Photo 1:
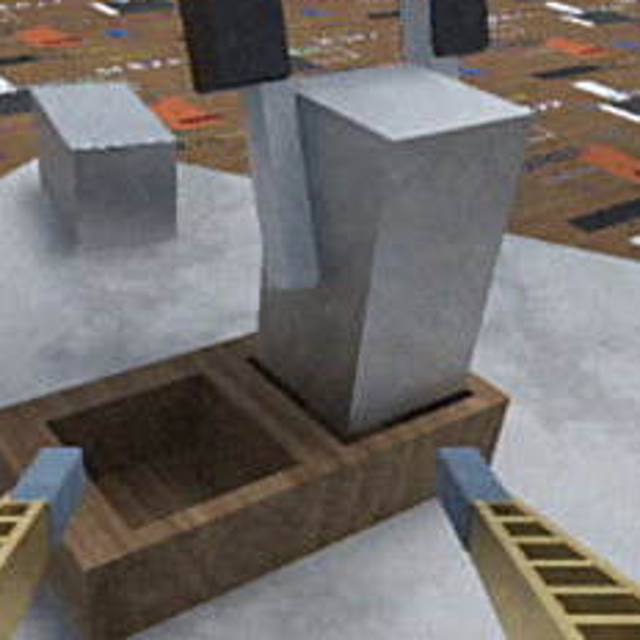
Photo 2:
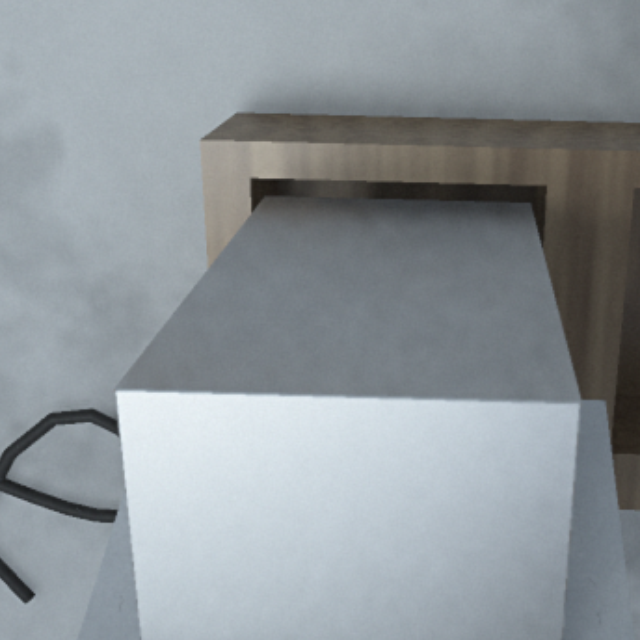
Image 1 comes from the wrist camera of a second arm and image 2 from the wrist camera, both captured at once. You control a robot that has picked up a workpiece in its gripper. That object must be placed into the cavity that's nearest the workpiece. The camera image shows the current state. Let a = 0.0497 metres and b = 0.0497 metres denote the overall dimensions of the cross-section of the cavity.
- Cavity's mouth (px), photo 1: [358, 377]
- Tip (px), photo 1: [358, 374]
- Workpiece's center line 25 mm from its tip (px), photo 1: [370, 299]
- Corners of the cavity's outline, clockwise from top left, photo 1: [243, 359], [369, 319], [476, 395], [344, 447]
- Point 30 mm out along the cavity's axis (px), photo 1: [372, 286]
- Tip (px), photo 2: [396, 323]
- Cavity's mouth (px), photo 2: [397, 321]
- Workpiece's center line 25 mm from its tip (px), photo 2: [386, 380]
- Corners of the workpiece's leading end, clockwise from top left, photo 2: [265, 195], [530, 202], [517, 440], [275, 433]
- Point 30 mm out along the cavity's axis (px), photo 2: [385, 391]
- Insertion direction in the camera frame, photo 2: [0.02, -0.36, 0.93]
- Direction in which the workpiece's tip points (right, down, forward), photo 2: [0.02, -0.36, 0.93]
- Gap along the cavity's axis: 0.0010 m
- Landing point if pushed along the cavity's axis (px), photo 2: [397, 321]
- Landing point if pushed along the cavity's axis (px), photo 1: [358, 376]
